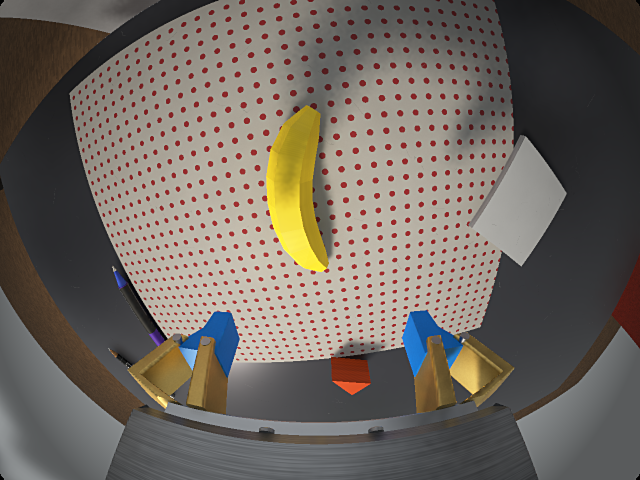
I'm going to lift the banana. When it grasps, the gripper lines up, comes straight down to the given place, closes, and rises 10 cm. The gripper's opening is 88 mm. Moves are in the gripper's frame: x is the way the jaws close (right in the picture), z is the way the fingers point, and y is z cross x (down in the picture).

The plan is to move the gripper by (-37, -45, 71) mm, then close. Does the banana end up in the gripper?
Yes

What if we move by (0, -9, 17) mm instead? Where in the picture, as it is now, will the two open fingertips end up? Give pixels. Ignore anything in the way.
(240, 293) and (400, 292)

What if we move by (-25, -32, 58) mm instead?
(216, 224) and (350, 223)

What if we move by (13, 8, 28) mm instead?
(269, 304) and (410, 301)

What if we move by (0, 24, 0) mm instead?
(245, 354) and (396, 353)

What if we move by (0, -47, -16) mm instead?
(199, 267) and (441, 266)

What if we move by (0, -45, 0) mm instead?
(215, 251) and (425, 250)

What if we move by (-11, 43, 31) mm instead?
(244, 335) and (367, 336)

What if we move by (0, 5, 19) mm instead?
(245, 309) and (395, 308)
